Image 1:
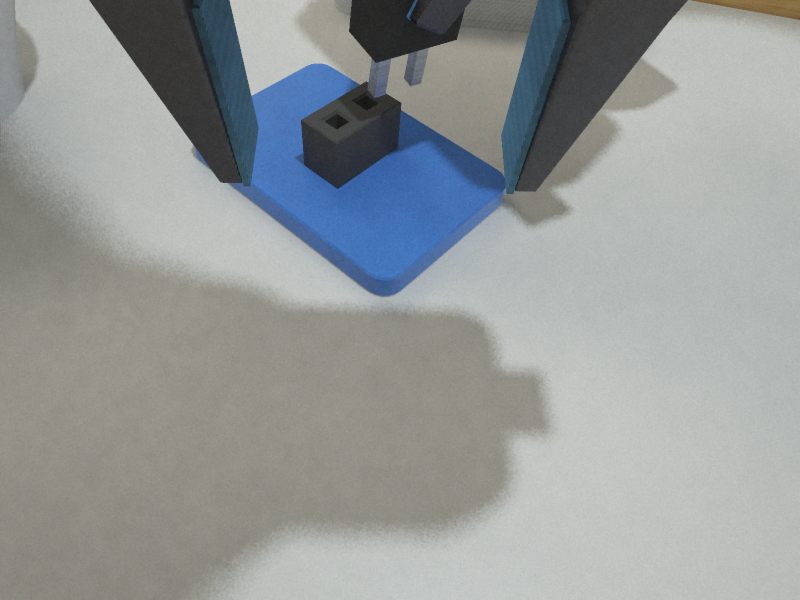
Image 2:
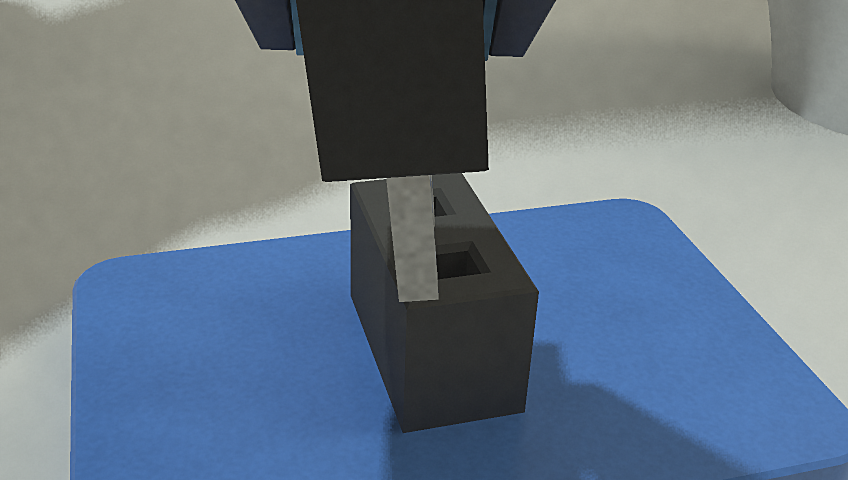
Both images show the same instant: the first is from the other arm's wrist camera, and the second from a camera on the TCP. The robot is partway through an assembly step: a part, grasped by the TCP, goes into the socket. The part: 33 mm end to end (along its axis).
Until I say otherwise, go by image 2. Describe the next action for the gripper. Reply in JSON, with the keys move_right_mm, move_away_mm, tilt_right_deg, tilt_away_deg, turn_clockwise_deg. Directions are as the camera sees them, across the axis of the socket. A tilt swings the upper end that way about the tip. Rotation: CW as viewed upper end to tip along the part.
{"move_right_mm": 1.9, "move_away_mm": 12.3, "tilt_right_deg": 6, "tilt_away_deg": 2, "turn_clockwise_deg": -15}
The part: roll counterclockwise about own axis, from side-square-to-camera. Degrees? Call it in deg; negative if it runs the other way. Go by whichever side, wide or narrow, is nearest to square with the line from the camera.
-2.1
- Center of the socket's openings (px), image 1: (352, 110)
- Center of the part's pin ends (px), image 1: (394, 86)
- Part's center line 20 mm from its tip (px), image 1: (406, 21)
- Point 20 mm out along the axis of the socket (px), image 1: (352, 44)
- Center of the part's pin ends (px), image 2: (417, 251)
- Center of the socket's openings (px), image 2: (437, 230)
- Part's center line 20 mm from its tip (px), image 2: (401, 60)
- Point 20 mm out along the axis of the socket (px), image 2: (445, 59)
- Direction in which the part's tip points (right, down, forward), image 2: [0.07, 0.82, 0.56]
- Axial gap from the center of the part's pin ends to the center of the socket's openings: 5.1 mm
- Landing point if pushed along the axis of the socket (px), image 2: (416, 294)
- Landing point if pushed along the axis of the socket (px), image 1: (393, 102)
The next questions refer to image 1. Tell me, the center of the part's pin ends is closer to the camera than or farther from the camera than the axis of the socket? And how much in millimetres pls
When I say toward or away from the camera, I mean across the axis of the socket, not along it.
Farther, 4.6 mm
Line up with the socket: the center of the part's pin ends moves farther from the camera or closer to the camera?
Closer
